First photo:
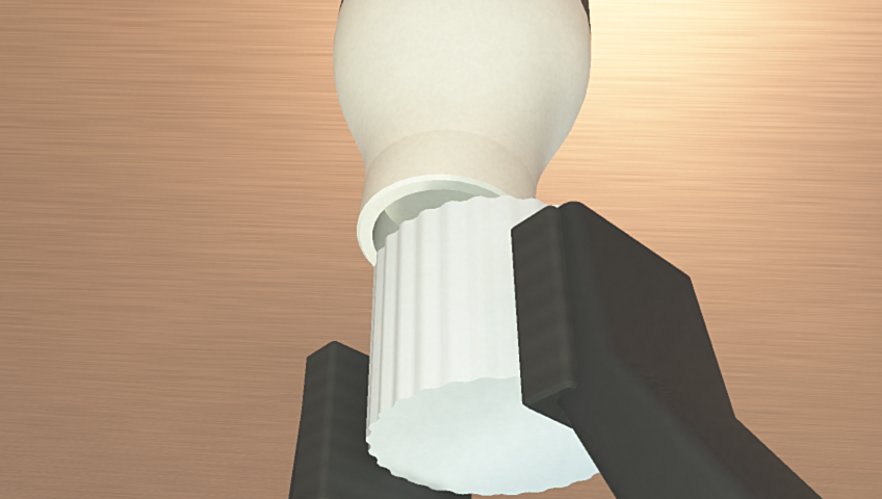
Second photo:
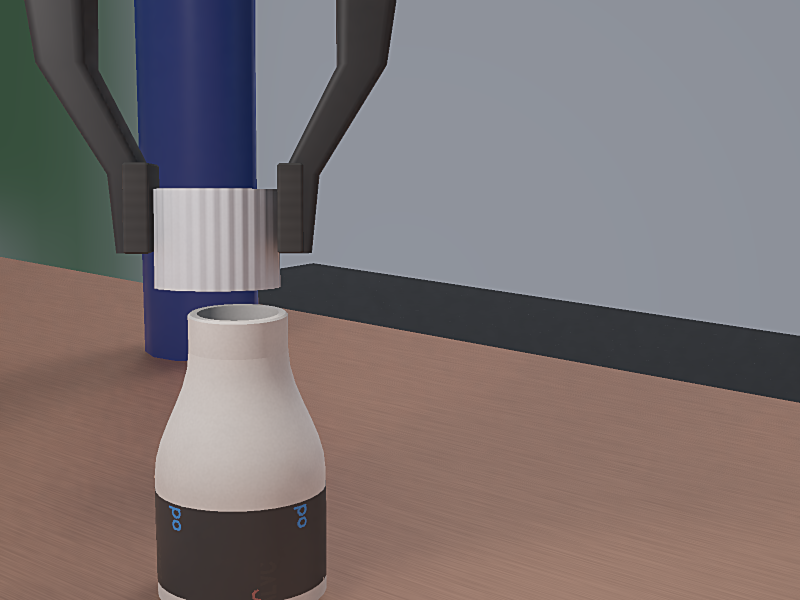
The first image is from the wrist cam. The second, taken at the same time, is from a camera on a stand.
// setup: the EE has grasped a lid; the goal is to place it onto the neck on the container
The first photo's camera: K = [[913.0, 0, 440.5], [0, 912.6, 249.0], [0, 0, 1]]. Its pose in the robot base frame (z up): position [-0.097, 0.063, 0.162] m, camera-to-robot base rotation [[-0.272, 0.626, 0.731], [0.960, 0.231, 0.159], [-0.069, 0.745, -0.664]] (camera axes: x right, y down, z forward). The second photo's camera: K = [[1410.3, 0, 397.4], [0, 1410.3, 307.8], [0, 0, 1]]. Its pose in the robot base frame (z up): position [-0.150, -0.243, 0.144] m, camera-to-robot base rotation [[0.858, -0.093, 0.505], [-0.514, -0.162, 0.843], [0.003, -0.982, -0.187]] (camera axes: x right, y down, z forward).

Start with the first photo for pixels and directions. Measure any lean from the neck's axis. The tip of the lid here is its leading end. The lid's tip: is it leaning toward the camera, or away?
toward

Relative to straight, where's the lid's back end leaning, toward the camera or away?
It's leaning away from the camera.

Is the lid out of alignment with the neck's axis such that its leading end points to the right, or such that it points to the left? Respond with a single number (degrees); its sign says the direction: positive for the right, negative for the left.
-4.4

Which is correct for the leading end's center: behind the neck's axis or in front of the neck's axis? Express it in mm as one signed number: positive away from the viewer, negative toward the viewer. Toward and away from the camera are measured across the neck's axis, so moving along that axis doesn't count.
-1

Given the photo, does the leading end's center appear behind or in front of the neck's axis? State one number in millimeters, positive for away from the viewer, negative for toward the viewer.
-1

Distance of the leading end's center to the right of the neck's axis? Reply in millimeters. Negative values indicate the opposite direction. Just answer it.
7

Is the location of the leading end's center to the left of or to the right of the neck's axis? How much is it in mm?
7 mm right

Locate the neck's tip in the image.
(445, 241)

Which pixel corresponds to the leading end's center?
(492, 272)

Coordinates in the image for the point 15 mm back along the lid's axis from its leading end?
(496, 367)

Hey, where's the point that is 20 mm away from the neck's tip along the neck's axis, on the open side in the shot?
(435, 357)

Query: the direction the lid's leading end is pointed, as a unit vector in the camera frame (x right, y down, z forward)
[-0.01, -0.79, 0.61]

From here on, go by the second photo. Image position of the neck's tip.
(237, 312)

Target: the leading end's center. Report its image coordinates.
(217, 287)

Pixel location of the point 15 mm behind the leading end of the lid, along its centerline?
(217, 229)

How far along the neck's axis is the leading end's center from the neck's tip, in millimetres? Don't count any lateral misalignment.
6 mm

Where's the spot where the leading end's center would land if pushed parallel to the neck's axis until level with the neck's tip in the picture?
(218, 309)

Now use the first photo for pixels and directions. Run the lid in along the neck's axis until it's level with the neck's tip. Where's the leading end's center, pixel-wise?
(493, 240)
